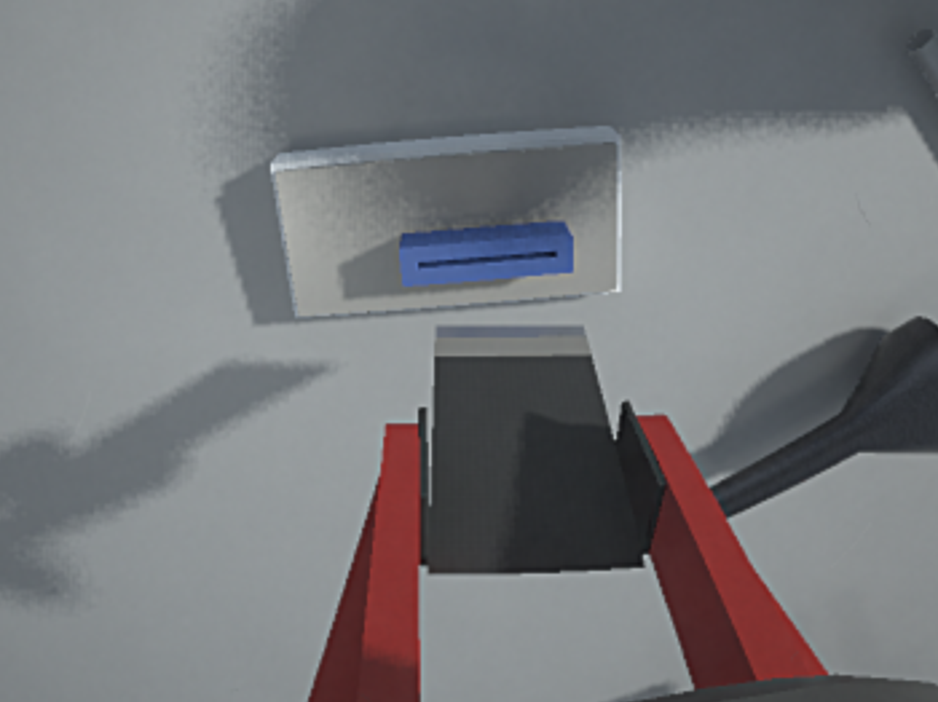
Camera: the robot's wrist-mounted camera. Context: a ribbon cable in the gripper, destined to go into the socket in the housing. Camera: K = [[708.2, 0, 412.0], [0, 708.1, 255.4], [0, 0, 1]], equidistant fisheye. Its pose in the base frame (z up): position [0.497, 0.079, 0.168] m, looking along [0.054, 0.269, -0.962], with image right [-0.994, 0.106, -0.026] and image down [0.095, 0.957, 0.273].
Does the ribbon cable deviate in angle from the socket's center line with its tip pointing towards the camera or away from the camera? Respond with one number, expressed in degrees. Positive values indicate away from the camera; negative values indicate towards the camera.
-6.6
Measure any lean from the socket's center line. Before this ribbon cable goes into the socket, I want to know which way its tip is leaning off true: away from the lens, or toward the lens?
Toward the lens
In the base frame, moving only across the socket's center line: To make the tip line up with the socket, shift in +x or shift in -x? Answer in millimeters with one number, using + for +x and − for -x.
3
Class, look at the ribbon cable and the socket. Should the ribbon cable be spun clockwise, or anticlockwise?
anticlockwise
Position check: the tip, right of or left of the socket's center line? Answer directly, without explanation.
right
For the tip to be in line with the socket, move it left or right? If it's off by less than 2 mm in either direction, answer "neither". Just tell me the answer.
neither
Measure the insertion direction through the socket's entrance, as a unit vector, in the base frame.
[0.00, -0.09, -1.00]
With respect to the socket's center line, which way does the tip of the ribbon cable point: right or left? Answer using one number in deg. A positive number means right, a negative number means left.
3.3
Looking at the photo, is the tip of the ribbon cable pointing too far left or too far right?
It's pointing too far right.
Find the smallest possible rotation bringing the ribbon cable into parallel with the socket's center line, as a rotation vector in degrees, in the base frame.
[7, -2, 0]
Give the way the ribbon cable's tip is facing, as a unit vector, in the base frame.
[-0.04, -0.21, -0.98]
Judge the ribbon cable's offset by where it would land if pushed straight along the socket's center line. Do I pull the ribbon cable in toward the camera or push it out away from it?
Pull it in toward the camera, 8 mm.
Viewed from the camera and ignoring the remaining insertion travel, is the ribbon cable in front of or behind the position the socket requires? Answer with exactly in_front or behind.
behind
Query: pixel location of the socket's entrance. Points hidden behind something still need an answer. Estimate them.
(487,260)
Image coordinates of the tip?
(509,327)
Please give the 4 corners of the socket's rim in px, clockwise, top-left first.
(417,263), (556,251), (556,257), (418,269)
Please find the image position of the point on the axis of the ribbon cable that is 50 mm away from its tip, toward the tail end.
(532,521)
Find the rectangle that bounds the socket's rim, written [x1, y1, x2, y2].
[417, 251, 556, 269]
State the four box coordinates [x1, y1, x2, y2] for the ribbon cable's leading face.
[438, 324, 580, 329]
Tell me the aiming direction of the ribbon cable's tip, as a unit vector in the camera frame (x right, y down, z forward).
[0.04, -0.47, 0.88]
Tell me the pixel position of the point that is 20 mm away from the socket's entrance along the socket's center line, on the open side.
(496,298)
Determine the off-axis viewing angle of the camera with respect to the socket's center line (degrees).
22.0 degrees
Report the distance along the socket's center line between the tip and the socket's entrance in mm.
18 mm
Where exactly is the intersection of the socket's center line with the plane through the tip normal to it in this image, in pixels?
(495,294)
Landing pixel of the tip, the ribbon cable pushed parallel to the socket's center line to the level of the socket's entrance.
(501,290)
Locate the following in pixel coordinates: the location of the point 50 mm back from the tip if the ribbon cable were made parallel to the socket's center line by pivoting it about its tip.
(546,489)
